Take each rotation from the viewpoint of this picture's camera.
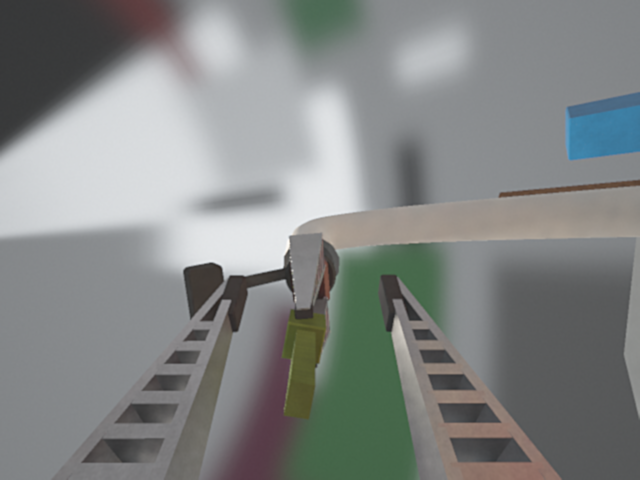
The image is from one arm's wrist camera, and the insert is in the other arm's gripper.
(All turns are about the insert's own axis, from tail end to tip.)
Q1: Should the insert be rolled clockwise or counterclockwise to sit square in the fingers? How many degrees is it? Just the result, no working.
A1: counterclockwise, 15°
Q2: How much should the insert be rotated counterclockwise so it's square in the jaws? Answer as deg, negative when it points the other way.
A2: 15
